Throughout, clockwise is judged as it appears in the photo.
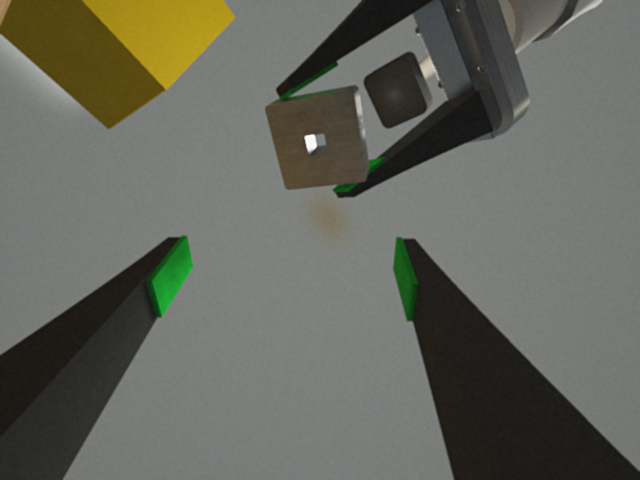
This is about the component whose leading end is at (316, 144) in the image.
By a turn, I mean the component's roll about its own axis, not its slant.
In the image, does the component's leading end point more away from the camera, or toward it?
toward

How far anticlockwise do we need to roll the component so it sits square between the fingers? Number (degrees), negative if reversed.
19
